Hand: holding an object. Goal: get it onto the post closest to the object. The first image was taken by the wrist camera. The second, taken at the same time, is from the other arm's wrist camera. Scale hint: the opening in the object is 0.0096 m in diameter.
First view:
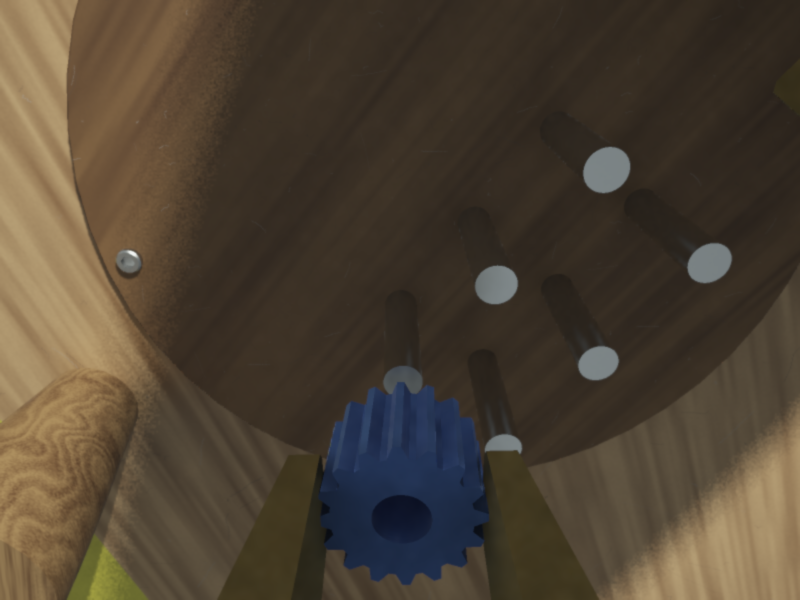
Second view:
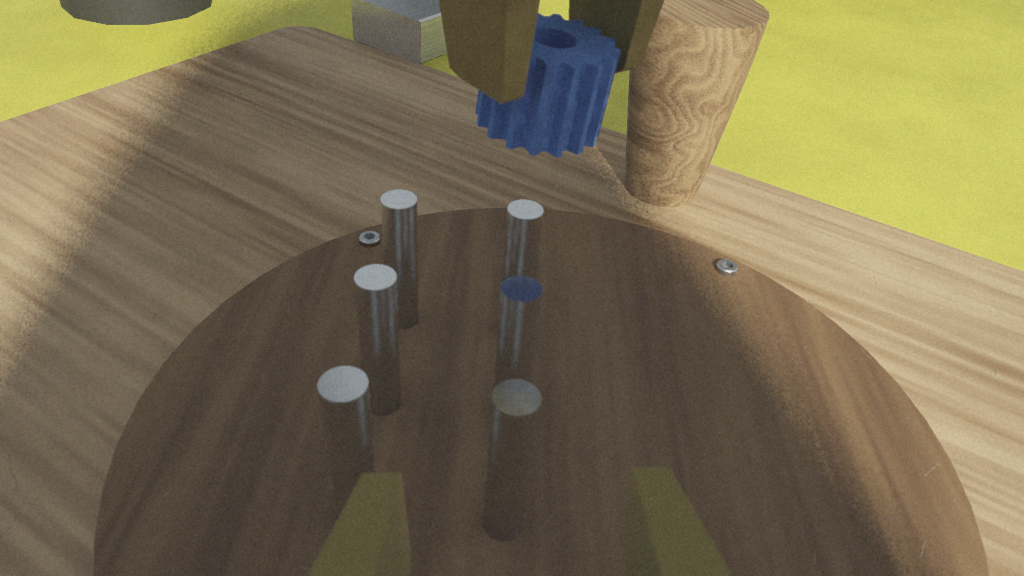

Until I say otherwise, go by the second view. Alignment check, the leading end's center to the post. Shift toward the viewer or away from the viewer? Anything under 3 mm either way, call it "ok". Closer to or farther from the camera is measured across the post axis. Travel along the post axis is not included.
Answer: ok
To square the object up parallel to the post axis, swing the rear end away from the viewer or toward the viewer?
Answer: Away
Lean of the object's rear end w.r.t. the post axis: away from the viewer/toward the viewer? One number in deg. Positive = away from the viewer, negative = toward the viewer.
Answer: -2
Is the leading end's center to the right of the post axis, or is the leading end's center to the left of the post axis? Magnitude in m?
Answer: 0.001 m right
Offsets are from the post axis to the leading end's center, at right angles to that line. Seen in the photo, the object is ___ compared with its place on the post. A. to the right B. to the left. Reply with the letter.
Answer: A
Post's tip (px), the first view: [403, 382]
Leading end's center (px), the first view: [404, 446]
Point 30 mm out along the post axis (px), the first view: [405, 479]
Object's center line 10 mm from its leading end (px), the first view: [403, 481]
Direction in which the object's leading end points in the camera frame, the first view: [0.03, -0.37, 0.93]
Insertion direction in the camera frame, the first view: [-0.01, -0.45, 0.89]
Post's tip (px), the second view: [525, 209]
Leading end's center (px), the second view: [537, 123]
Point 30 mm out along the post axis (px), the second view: [537, 89]
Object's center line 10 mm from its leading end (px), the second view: [545, 81]
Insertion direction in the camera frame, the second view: [-0.07, 0.78, 0.63]
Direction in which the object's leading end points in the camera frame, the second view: [-0.15, 0.75, 0.65]
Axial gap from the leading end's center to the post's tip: 0.023 m
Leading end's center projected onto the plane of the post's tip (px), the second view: [528, 211]
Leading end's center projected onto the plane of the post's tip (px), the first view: [403, 377]
